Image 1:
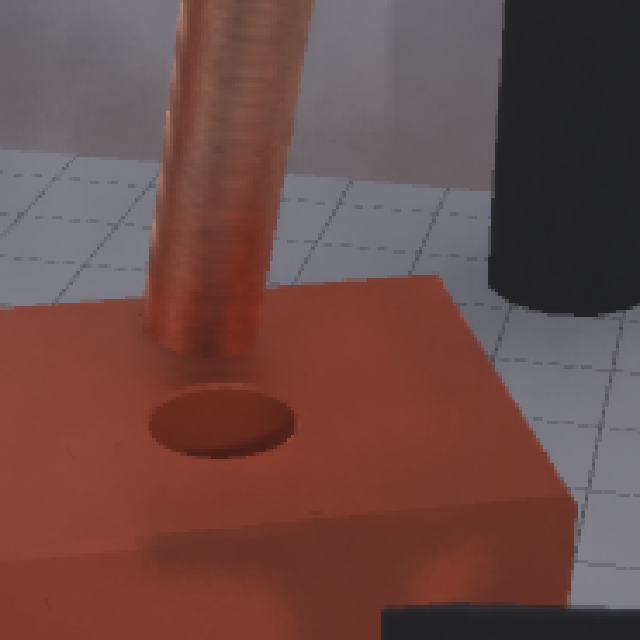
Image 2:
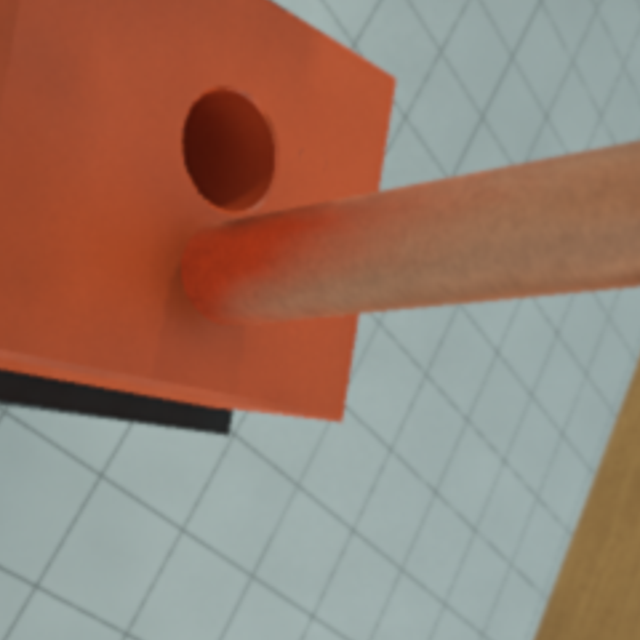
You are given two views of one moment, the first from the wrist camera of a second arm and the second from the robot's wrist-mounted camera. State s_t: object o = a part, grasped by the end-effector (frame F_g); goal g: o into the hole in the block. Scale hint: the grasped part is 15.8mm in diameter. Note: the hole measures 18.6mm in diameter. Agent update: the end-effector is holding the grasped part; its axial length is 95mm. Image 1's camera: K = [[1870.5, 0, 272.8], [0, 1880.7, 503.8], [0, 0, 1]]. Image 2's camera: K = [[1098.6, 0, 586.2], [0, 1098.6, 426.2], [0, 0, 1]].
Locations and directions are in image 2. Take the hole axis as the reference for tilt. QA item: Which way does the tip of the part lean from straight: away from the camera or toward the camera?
The tip leans 7° away from the camera.

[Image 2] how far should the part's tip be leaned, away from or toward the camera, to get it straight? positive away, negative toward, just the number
-7°

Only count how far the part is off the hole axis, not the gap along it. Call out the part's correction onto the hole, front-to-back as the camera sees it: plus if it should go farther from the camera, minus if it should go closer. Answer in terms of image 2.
+5.8 mm

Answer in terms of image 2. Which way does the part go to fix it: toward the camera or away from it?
Away from the camera, 5.8 mm.

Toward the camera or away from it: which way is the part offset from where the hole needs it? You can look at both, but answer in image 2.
Toward

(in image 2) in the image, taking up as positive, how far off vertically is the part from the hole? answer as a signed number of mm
-18.8 mm

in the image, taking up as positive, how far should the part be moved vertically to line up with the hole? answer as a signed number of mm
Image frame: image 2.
+18.8 mm

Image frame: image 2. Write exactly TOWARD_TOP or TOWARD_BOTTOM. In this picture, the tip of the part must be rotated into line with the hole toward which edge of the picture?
TOWARD_TOP
